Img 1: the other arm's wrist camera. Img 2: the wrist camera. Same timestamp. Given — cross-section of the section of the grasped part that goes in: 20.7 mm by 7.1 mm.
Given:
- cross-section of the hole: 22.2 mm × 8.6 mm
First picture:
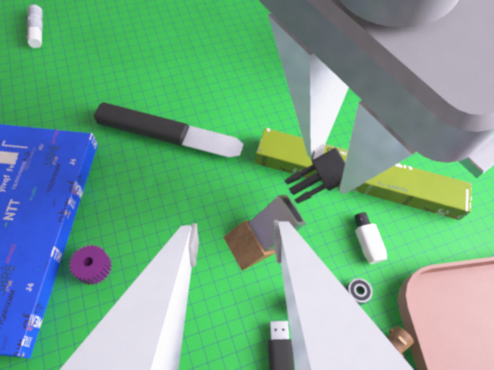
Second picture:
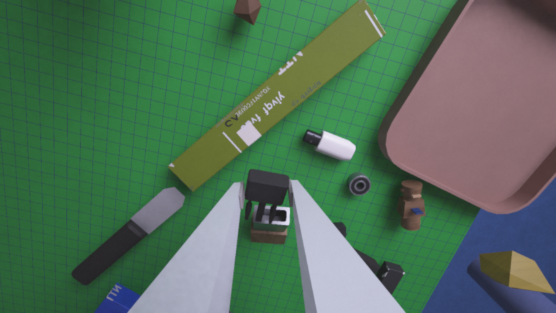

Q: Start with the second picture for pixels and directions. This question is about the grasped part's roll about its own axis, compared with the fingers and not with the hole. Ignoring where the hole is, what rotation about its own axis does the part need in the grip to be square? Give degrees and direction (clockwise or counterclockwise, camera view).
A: 6.2° counterclockwise

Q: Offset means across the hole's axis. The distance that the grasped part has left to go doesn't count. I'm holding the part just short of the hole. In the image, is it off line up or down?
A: down

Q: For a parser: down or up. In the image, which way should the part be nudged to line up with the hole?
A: up

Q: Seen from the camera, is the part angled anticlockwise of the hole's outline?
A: No

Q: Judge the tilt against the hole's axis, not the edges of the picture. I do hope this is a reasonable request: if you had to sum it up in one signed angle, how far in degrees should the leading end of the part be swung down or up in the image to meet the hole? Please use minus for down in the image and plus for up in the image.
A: +21.0°

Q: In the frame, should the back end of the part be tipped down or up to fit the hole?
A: down

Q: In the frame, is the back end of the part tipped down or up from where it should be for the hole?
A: up

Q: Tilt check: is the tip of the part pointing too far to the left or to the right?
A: left

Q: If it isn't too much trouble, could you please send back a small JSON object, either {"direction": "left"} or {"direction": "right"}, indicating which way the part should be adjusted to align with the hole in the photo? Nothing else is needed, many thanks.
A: {"direction": "right"}

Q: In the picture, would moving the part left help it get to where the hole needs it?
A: No
